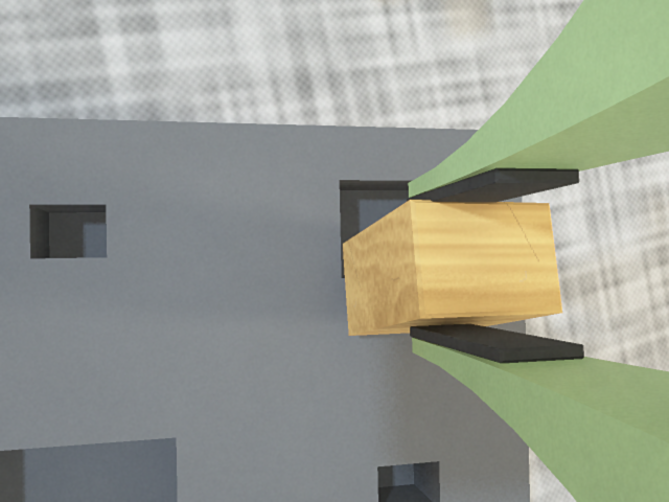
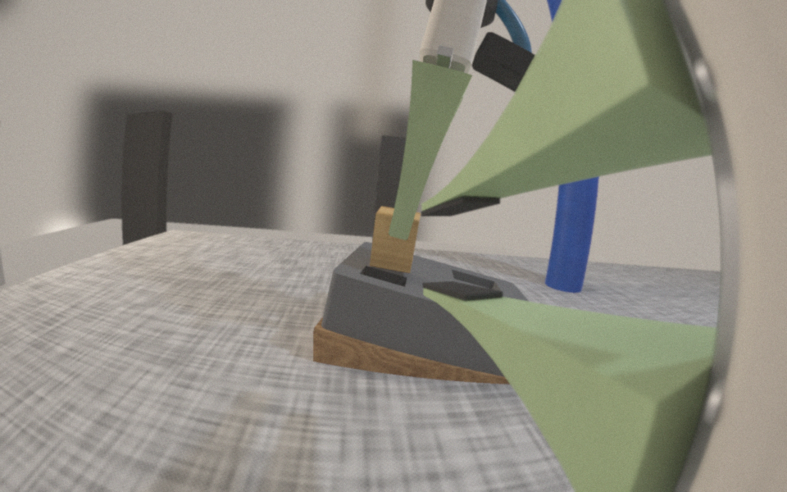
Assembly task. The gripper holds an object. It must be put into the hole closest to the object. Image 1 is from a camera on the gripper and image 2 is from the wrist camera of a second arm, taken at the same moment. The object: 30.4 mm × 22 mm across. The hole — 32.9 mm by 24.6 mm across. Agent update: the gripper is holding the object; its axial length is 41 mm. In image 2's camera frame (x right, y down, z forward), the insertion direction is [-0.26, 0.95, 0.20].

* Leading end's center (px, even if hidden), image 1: (403, 288)
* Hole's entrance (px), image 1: (403, 228)
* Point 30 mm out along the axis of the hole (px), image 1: (447, 219)
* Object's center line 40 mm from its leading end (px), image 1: (486, 258)
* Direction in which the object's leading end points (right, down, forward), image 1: [-0.31, 0.18, 0.93]
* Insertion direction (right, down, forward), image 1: [-0.22, 0.02, 0.98]
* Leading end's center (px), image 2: (391, 264)
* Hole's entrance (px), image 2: (384, 275)
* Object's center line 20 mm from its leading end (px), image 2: (395, 240)
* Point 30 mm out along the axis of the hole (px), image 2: (395, 236)
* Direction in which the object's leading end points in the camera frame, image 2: [-0.13, 0.93, 0.35]
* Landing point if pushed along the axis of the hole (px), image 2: (389, 271)
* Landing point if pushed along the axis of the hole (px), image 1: (396, 287)

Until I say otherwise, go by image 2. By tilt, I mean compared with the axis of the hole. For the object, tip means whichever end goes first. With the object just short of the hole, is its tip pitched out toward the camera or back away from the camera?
Back away from the camera

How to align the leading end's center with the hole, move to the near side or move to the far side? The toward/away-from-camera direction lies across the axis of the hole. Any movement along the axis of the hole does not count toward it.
Near side

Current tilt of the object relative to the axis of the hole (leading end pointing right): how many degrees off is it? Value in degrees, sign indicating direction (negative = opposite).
6

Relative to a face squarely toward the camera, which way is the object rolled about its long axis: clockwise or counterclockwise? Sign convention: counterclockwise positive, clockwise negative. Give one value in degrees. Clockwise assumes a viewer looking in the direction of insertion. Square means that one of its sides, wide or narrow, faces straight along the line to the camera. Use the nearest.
-4

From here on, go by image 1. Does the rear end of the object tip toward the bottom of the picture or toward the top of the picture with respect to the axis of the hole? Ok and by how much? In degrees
Up, 9 deg

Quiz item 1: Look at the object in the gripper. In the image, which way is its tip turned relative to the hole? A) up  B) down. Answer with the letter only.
B
